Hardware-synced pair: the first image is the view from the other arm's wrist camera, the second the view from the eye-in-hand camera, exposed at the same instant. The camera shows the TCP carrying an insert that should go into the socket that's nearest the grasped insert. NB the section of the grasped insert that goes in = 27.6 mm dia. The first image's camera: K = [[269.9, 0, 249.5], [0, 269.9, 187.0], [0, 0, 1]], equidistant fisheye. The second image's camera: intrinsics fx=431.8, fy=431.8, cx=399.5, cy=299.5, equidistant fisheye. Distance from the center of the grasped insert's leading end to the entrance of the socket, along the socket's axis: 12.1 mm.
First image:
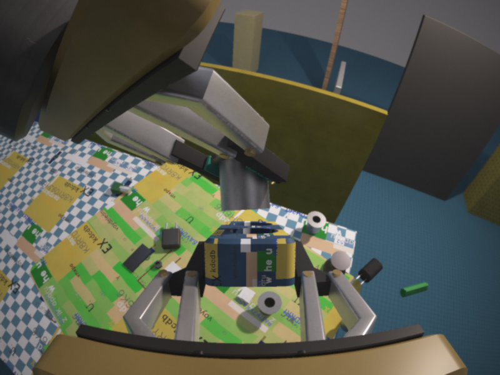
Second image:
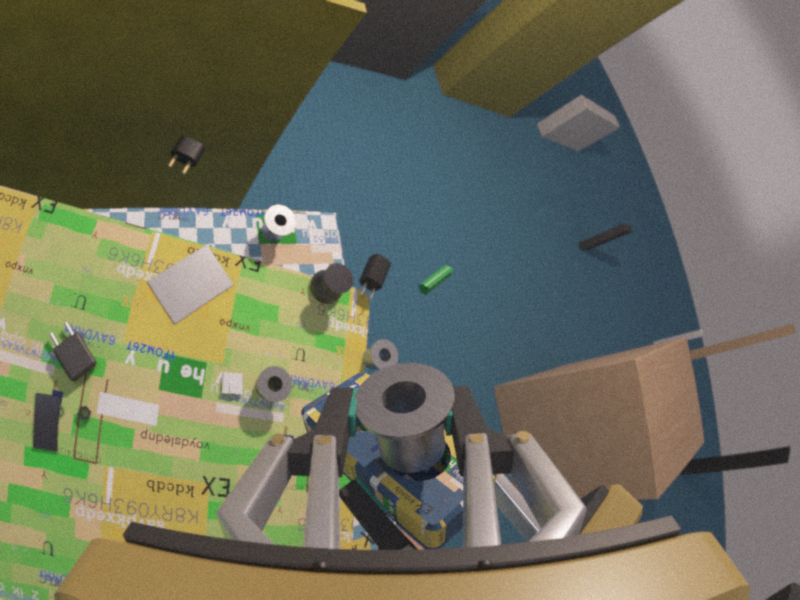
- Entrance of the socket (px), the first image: (253, 230)
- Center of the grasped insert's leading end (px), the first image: (245, 209)
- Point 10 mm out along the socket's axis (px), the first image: (253, 213)
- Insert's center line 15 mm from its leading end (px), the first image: (244, 183)
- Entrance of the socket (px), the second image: (419, 454)
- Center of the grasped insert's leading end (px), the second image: (412, 445)
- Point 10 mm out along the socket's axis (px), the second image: (419, 441)
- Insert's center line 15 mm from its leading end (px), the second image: (408, 422)
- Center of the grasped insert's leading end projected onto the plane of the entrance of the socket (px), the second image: (412, 461)
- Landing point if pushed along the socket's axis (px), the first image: (245, 230)
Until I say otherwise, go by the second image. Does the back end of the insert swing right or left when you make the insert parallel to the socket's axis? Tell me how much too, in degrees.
5° right
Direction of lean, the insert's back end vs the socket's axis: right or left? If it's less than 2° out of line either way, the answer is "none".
Left
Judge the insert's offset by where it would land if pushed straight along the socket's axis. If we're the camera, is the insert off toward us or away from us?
toward us
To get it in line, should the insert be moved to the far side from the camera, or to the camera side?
To the far side from the camera, 3.6 mm.
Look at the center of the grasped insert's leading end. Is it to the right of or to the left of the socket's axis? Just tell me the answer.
Left
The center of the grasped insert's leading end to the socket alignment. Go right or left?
Right
